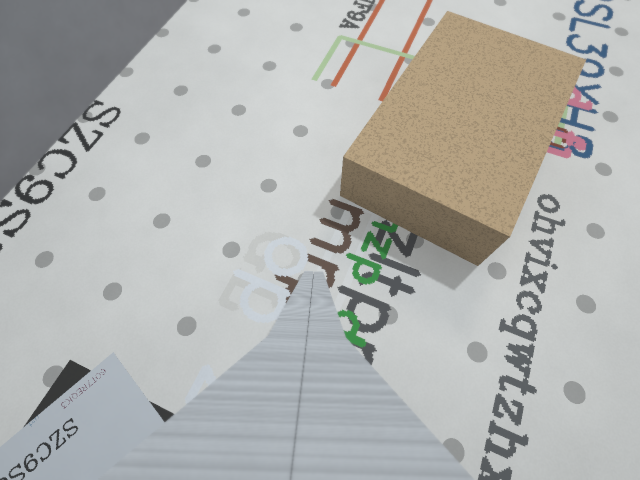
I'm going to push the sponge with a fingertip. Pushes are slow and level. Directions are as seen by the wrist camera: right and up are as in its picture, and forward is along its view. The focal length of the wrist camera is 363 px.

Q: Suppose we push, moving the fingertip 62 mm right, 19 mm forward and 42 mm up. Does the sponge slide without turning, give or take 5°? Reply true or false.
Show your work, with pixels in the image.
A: The push goes from (313, 279) to (449, 184).
In the image, it goes mostly right.
The center of mass is at (461, 128). Projected to the push's height, it's at (455, 140).
The push's line passes below the center of mass.
Pushing right, below the center of mass, turns it counterclockwise.
Answer: false

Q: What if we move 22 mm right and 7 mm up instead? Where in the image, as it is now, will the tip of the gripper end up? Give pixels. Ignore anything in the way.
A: (367, 260)

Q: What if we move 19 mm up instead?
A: (312, 233)
